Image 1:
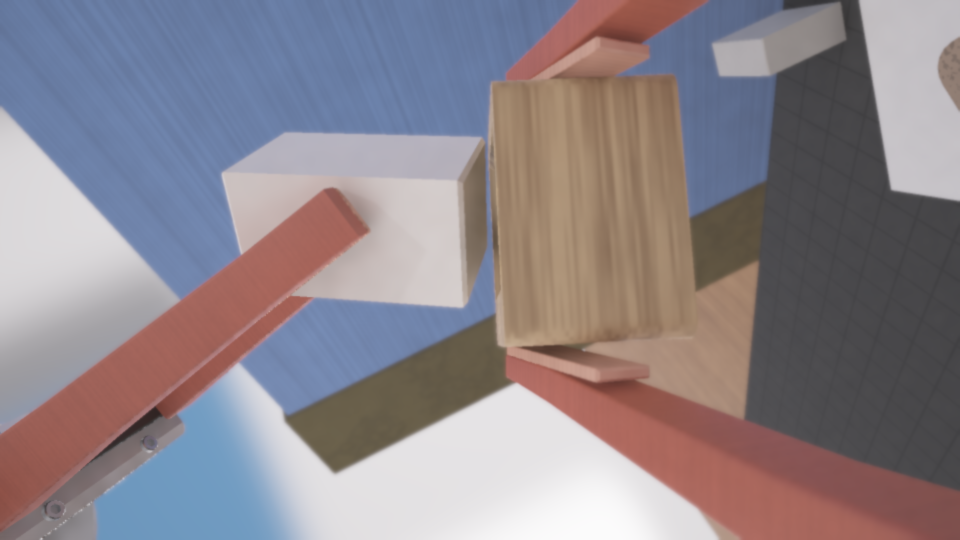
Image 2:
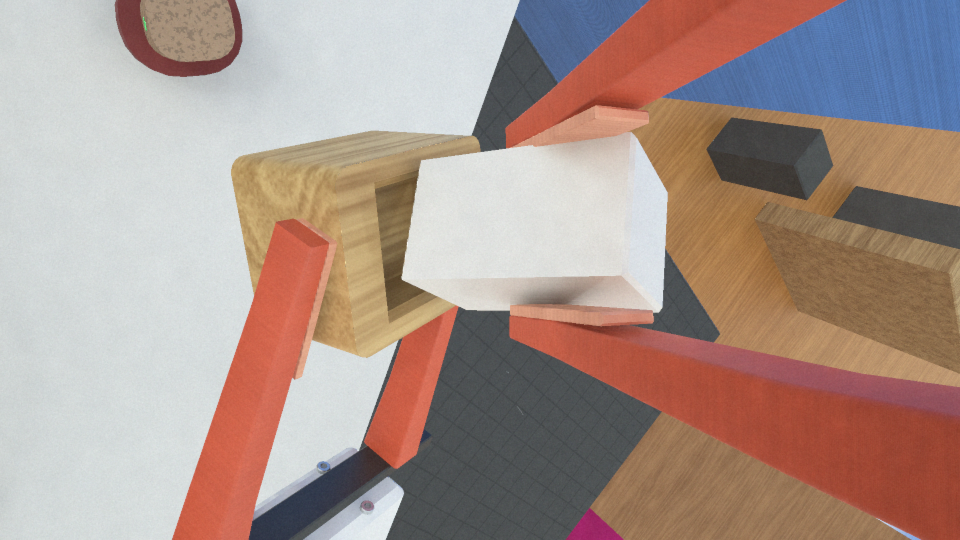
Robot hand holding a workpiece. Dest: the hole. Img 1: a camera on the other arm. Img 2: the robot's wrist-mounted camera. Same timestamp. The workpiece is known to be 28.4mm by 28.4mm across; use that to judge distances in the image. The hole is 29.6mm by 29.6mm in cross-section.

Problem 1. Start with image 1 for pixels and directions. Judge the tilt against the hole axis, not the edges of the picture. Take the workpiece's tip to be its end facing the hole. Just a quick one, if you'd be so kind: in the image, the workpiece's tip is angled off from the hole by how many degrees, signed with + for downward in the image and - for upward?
+5°

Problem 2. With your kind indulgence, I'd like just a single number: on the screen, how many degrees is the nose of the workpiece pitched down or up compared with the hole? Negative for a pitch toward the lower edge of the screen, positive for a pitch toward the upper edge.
-5°

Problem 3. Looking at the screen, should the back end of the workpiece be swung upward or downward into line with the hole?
downward

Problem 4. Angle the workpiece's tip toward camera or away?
away
